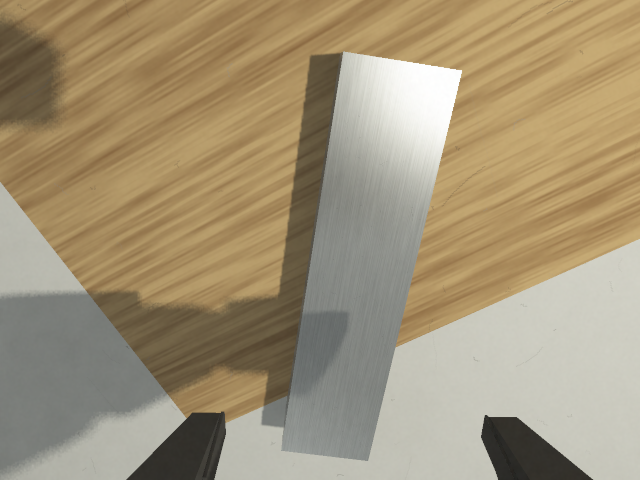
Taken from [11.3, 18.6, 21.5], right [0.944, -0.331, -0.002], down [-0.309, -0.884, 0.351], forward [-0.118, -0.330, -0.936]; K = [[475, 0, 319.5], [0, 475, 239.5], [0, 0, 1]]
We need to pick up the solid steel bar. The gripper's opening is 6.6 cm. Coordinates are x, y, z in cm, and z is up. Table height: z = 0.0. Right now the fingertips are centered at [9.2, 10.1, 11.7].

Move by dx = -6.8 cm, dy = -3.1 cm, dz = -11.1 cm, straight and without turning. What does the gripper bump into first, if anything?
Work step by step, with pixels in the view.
Path of the gripper's tip: [354, 424] to [233, 350]
Height above the table: 11.7 cm to 0.6 cm
After 10.5 cm, a finger hits the solid steel bar at [321, 354].
Answer: The solid steel bar

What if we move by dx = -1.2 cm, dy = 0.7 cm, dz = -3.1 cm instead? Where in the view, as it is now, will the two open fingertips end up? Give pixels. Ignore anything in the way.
[199, 346] and [407, 349]

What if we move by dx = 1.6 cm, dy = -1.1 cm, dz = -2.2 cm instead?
[301, 385] and [519, 388]

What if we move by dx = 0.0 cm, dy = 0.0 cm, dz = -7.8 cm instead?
[261, 287] and [422, 289]

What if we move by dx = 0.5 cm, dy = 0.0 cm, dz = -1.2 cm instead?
[250, 387] and [487, 390]

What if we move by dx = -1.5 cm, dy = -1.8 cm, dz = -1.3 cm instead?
[210, 451] and [432, 454]

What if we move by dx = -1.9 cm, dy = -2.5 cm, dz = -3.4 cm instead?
[222, 422] and [413, 424]

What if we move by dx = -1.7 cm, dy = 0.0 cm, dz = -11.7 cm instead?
[238, 262] and [373, 264]
